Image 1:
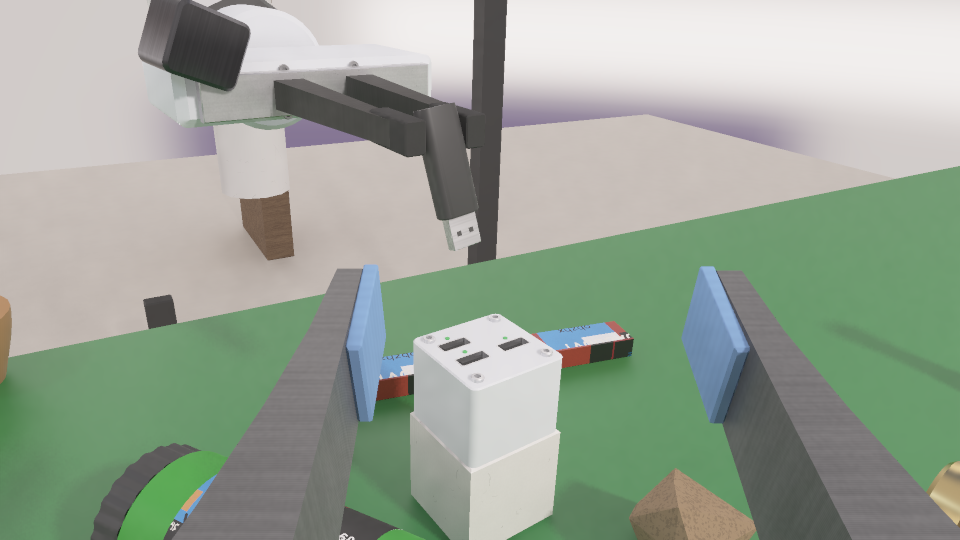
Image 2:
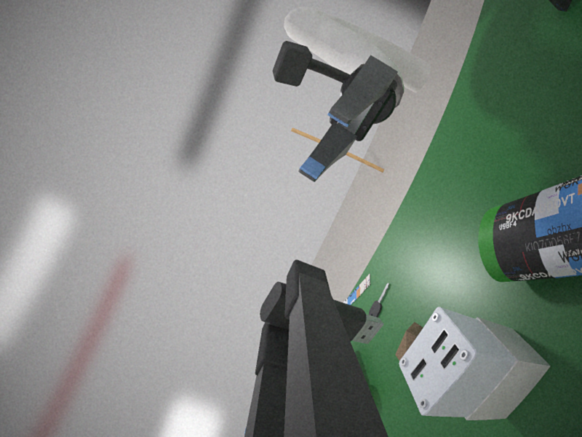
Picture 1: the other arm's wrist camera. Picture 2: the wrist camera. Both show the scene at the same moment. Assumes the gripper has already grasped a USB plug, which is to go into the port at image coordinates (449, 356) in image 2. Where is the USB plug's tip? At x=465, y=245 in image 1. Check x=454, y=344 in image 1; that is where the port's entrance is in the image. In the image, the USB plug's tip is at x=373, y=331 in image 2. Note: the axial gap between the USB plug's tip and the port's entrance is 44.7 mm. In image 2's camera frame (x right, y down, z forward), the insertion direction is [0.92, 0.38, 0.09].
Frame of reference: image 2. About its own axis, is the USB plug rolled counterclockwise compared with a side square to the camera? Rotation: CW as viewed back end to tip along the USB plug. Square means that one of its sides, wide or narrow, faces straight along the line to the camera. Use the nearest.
no
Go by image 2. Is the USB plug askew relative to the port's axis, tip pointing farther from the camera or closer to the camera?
farther
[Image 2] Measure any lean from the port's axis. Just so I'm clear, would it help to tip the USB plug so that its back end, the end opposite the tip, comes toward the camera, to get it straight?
No
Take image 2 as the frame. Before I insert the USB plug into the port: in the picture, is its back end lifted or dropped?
Dropped
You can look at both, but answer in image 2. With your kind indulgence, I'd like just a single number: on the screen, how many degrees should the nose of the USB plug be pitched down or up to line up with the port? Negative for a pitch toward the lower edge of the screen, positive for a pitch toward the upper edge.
-2°
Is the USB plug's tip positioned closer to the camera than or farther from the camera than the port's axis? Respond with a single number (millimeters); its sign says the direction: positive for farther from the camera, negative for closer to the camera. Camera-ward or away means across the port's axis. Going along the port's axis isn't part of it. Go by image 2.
4.9
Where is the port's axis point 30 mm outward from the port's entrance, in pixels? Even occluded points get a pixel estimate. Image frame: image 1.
x=455, y=276
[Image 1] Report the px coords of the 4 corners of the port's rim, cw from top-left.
x=437, y=346, x=464, y=337, x=471, y=342, x=444, y=351
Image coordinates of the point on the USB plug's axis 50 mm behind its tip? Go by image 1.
x=434, y=110
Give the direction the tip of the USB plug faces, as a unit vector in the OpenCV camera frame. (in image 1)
[0.21, 0.94, 0.26]
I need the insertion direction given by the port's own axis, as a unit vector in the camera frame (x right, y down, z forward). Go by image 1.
[-0.03, 0.91, 0.40]
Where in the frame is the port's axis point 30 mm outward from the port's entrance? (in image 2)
x=404, y=345
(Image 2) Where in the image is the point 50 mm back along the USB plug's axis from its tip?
x=272, y=302
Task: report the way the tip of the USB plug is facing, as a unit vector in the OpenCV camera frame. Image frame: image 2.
[0.84, 0.40, 0.36]
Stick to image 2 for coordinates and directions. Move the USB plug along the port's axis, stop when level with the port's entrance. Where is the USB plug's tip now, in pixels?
x=444, y=349
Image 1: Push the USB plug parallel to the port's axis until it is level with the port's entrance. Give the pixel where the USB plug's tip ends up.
x=462, y=350
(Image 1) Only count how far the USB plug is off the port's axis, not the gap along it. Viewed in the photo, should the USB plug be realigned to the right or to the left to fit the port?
Left
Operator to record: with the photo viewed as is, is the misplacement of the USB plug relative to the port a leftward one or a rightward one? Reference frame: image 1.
Rightward
